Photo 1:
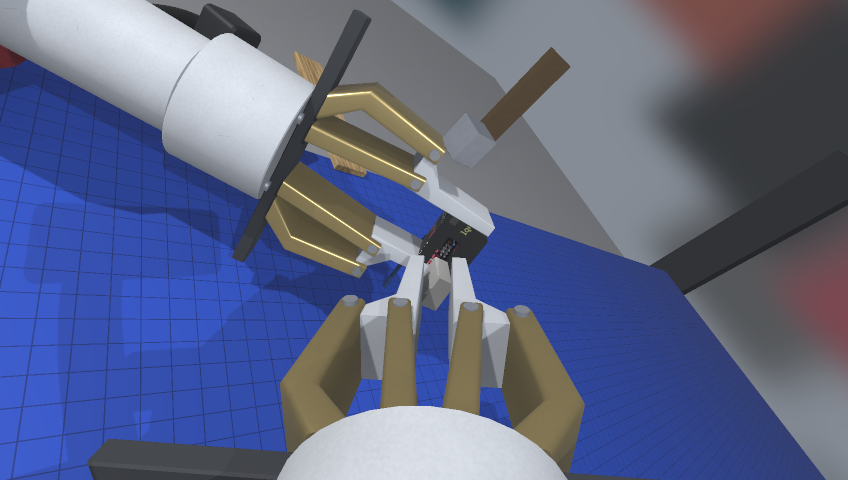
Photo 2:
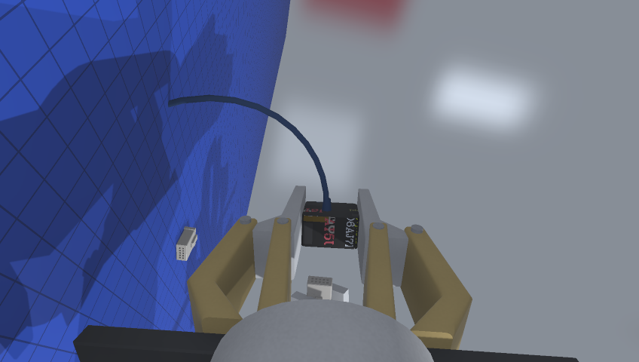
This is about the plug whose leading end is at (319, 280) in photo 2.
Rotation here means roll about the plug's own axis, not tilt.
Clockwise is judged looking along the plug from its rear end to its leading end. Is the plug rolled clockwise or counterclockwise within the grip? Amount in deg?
Clockwise, 29 deg
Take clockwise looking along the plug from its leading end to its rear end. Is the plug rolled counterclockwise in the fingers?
Yes
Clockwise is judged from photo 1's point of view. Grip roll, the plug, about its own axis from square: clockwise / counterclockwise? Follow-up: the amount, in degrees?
Clockwise, 29 deg
